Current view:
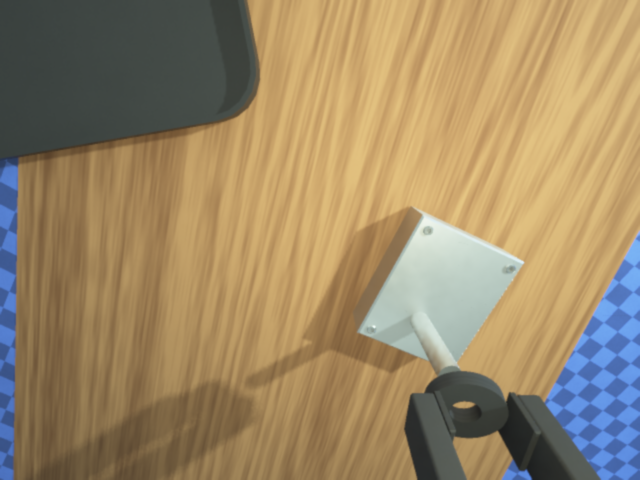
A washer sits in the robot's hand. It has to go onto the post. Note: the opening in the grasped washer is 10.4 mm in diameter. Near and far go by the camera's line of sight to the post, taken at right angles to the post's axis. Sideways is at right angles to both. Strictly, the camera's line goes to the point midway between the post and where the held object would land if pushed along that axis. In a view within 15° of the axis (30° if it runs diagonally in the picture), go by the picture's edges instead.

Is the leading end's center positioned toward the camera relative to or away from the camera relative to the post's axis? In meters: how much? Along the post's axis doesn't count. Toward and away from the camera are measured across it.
away, 0.0002 m
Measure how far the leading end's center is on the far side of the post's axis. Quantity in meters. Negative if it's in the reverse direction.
0.0002
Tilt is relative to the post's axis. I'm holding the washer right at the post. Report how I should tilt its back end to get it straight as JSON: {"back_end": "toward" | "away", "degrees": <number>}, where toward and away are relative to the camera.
{"back_end": "toward", "degrees": 2.3}
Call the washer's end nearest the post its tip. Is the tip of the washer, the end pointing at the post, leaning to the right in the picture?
Yes
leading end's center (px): x=462, y=398
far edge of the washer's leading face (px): x=476, y=422
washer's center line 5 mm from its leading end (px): x=465, y=410
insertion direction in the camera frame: [-0.01, -0.29, 0.96]
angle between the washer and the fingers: 11.4°
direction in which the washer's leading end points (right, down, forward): [0.18, -0.43, 0.88]
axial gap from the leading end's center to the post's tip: 0.0116 m
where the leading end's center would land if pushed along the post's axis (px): x=450, y=376
